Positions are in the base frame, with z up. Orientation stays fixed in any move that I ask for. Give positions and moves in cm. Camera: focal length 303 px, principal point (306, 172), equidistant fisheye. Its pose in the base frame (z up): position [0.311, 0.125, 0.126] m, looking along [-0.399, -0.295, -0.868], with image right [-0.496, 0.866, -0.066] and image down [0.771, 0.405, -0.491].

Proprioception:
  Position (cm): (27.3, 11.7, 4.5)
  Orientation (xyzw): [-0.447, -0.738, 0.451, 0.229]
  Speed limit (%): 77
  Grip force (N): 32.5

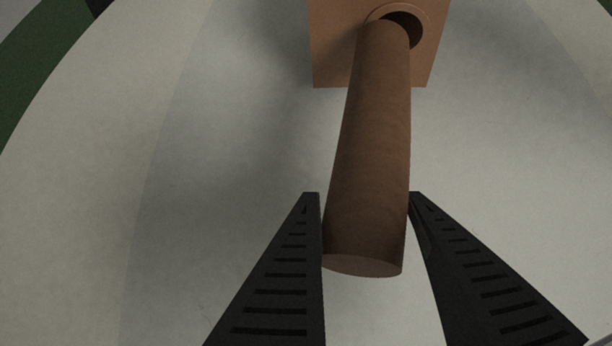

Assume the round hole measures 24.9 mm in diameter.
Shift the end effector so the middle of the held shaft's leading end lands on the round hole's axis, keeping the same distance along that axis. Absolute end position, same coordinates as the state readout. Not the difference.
(26.9, 12.4, 4.5)
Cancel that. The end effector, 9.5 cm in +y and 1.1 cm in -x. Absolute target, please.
(26.2, 21.2, 4.5)
